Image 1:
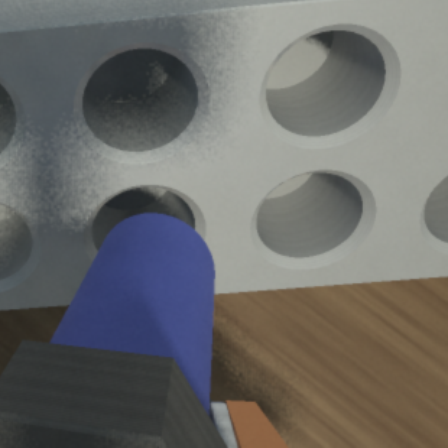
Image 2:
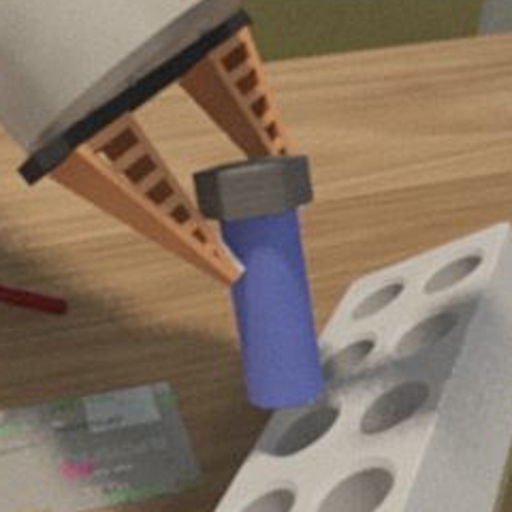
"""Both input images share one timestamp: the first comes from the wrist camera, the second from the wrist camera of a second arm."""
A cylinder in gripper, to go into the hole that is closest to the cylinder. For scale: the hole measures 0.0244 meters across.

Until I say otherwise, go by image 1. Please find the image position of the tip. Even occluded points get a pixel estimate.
(156, 266)

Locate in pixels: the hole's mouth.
(144, 235)

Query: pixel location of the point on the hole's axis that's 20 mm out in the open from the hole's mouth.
(160, 298)

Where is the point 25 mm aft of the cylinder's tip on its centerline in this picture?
(140, 323)

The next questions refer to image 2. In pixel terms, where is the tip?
(287, 395)

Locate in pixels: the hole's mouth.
(303, 427)

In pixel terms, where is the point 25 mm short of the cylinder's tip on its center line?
(274, 319)

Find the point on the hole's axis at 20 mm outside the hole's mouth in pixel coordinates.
(269, 379)

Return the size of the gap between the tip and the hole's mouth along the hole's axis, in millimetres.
12.9

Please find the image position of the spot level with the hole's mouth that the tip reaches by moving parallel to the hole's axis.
(309, 426)

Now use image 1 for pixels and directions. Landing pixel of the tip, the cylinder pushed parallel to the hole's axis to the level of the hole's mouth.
(145, 227)

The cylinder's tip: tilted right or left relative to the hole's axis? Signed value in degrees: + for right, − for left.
12

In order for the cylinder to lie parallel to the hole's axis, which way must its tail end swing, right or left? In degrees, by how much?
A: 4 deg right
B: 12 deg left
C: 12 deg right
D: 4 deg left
C

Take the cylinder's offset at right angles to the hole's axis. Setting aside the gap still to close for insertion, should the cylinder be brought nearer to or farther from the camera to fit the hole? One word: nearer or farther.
farther

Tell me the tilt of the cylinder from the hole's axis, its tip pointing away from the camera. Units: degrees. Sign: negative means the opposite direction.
22
